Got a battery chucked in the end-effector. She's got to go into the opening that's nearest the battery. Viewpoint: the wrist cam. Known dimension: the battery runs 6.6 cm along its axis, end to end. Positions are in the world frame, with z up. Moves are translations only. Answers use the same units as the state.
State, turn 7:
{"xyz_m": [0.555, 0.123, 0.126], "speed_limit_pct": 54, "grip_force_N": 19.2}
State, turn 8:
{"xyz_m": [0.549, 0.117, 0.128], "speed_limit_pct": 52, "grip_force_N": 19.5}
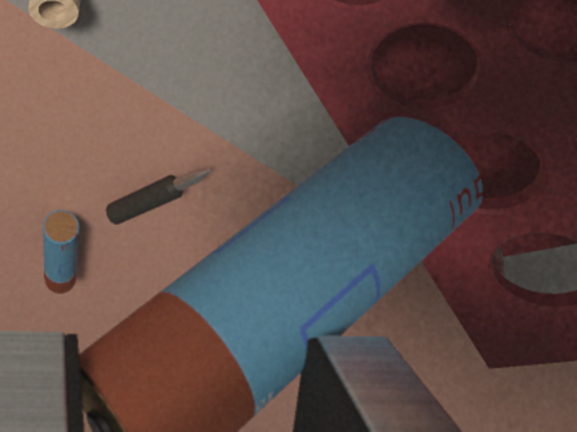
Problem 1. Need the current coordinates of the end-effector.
[0.549, 0.117, 0.128]
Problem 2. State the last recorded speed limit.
52%
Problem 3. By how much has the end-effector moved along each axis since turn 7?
[-0.006, -0.006, 0.002]
